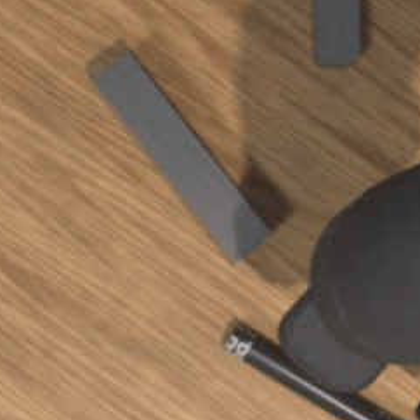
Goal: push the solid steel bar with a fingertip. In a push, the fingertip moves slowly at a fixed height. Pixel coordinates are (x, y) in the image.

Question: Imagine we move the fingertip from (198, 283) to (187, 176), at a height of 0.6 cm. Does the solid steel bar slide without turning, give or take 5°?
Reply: No
